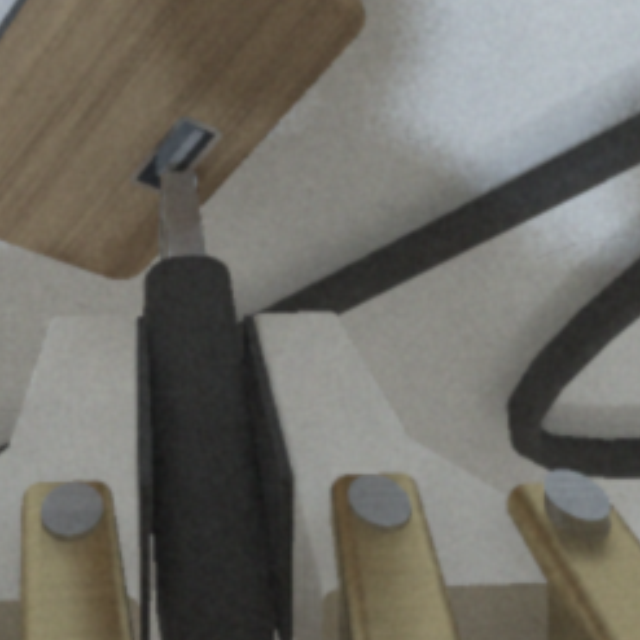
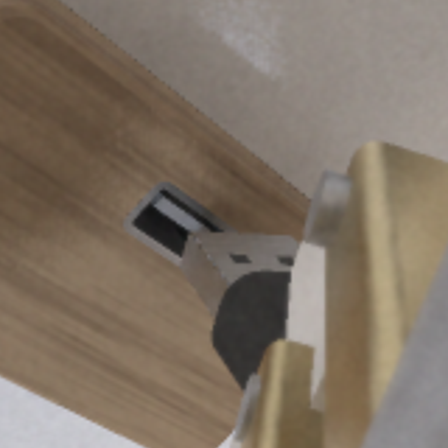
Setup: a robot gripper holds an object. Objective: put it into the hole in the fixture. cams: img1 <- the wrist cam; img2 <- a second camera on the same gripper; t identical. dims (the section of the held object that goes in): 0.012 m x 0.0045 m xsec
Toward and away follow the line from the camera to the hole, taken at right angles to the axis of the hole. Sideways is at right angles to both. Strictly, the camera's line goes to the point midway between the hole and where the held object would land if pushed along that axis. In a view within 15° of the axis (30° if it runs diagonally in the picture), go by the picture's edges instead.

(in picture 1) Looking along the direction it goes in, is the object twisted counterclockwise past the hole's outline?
Yes.

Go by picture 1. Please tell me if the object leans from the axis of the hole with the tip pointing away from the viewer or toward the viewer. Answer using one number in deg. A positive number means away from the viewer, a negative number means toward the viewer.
+1

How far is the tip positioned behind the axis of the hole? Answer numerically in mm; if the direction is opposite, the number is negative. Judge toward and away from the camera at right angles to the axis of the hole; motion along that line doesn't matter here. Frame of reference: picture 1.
+4.2

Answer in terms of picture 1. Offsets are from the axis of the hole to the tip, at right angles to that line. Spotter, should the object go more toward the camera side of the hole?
Yes

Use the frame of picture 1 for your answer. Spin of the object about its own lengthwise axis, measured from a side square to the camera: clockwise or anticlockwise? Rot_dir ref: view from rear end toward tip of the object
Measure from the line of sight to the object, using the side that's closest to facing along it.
clockwise

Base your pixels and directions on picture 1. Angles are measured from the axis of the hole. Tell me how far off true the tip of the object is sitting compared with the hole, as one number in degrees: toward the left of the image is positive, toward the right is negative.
2°

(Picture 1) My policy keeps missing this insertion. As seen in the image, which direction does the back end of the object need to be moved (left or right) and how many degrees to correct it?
Left, 2 degrees
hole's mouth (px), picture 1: (174, 157)
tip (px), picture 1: (176, 203)
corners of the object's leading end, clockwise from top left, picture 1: (160, 171), (196, 169), (191, 234), (157, 236)
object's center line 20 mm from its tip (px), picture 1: (192, 370)
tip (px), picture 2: (236, 251)
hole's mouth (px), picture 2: (186, 233)
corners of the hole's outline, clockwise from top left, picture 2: (162, 187), (240, 242), (209, 276), (129, 223)
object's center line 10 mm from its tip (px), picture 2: (275, 302)
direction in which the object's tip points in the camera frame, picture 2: [-0.45, -0.59, 0.67]
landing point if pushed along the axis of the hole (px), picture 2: (222, 233)
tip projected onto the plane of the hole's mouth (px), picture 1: (175, 179)

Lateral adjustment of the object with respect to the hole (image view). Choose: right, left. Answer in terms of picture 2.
Left

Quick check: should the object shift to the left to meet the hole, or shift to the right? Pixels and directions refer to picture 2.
It should shift to the left.
